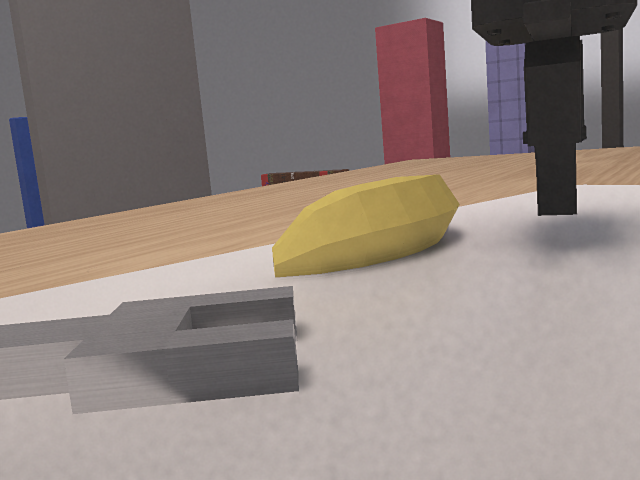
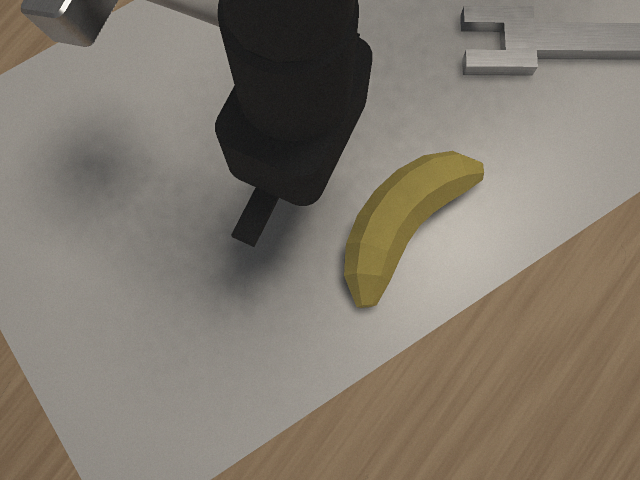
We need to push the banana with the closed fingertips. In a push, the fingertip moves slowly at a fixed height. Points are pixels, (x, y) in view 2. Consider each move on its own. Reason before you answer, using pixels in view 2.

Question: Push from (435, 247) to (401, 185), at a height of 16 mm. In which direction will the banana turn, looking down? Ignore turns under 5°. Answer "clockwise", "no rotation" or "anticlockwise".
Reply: Center of mass: (403, 213)
Looking along the push, its line passes 7 mm right of the center of mass.
Pushing on the right turns it counterclockwise.
Answer: anticlockwise

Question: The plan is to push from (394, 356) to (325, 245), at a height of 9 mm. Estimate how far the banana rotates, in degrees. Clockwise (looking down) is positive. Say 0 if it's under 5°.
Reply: Center of mass: (403, 213)
Looking along the push, its line passes 50 mm left of the center of mass.
Pushing on the left turns it clockwise.
Answer: 39
